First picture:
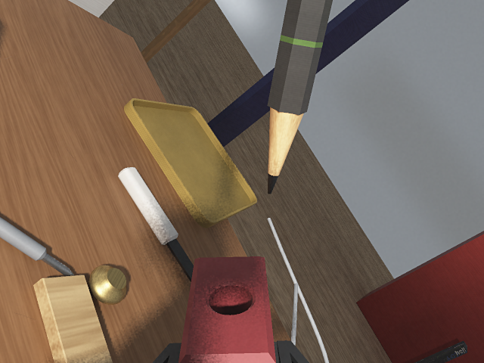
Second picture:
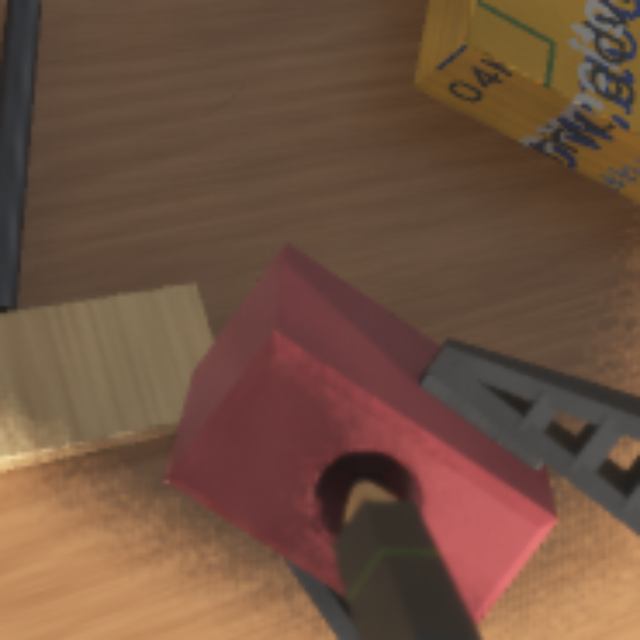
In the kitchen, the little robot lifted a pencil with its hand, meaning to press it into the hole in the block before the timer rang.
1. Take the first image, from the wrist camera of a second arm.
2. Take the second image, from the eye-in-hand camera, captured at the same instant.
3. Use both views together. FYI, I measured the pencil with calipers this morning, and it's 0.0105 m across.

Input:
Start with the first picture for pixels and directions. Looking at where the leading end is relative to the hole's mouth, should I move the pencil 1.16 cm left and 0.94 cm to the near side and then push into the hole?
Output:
Not yet. Swing the pencil's rear end 10° left, pivoting on its leading end. Then make that move, and slide it straight in.
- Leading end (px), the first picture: (269, 193)
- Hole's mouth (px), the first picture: (230, 297)
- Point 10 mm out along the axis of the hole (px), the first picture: (229, 269)
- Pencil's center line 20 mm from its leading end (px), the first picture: (283, 126)
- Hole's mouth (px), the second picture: (364, 500)
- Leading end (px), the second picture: (359, 482)
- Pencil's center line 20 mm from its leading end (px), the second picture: (379, 533)
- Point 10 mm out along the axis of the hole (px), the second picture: (364, 534)
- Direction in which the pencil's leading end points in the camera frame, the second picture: [-0.19, -0.04, 0.98]
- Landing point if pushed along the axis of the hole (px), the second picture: (360, 388)
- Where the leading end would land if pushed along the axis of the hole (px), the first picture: (268, 276)

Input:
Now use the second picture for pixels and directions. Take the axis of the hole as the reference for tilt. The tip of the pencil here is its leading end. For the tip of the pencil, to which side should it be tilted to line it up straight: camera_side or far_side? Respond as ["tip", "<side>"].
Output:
["tip", "camera_side"]

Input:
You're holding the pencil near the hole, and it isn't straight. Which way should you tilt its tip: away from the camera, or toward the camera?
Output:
toward
